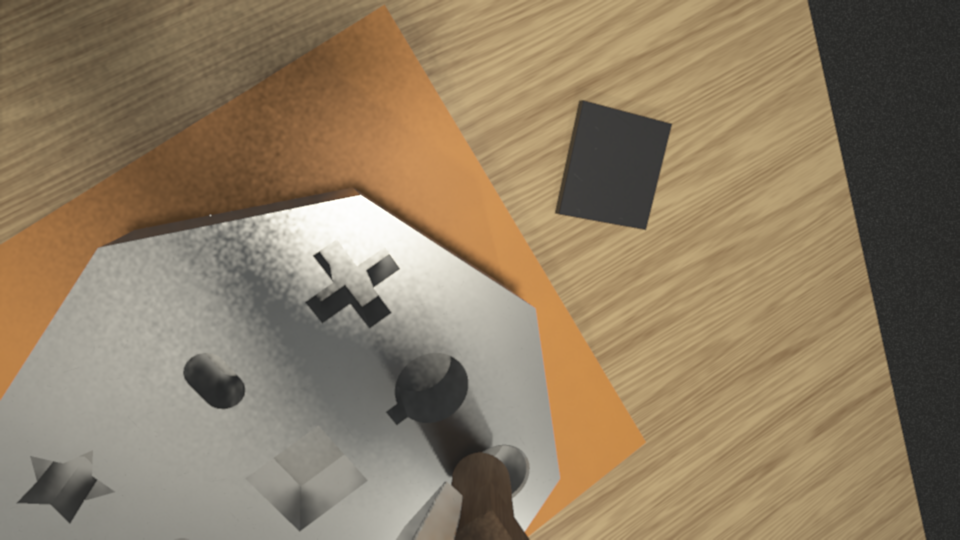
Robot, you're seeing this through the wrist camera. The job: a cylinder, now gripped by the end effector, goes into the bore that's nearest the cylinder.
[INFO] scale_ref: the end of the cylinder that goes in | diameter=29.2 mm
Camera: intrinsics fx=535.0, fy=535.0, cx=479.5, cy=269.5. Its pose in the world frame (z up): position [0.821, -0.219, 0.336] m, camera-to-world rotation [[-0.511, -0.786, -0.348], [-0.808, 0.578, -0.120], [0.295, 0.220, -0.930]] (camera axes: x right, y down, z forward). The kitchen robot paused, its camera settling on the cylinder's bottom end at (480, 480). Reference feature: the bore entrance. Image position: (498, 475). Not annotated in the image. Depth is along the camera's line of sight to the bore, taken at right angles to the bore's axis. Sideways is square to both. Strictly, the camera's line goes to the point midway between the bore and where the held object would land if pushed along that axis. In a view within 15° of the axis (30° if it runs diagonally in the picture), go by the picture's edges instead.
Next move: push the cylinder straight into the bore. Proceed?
No. Tilt the cylinder's tail end 9 degrees right and 21 degrees to the far side, pivoting on its tip. Shift the cylinder 9.2 mm right and 8.1 mm to the far side. Then push it straight in.
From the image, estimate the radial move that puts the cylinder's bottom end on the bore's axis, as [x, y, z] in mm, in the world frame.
[-9.3, -8.1, 0.0]
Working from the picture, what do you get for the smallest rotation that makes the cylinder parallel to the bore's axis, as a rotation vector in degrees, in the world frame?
[7, -22, 0]
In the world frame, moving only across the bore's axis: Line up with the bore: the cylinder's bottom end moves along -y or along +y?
-y
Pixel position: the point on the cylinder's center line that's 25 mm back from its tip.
(480, 500)
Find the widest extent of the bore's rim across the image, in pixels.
63 px
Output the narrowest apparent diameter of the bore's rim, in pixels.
51 px
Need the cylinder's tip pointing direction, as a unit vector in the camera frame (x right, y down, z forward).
[0.01, 0.03, 1.00]
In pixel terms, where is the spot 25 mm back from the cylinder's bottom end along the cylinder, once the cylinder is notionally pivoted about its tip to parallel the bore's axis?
(497, 512)
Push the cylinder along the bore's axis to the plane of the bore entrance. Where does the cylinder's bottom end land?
(477, 473)
